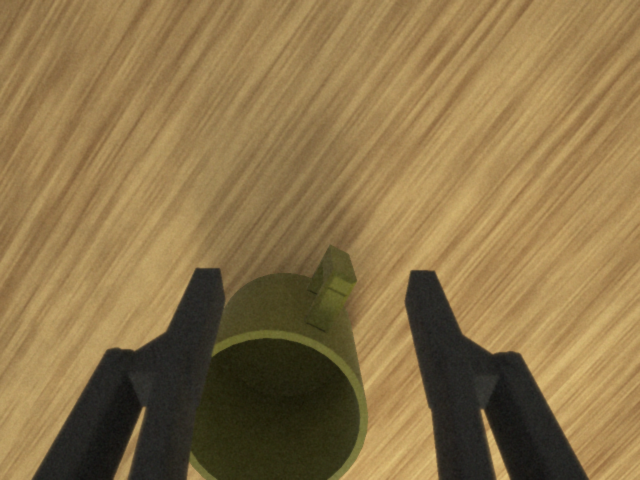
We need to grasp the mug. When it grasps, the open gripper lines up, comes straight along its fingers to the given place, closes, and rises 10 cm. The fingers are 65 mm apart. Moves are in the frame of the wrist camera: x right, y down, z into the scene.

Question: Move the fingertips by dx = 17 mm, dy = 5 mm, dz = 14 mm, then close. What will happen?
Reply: The fingers miss it, and close on air.

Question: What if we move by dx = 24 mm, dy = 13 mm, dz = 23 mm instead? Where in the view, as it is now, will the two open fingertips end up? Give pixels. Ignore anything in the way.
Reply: [294, 311] and [453, 312]

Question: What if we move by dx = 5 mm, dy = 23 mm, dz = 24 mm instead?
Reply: [249, 334] and [407, 335]
